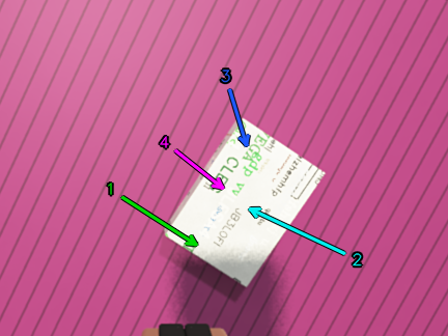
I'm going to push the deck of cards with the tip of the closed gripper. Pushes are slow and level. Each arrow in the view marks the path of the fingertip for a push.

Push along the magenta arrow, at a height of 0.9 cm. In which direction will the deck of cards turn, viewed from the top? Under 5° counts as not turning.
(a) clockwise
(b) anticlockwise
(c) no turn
c
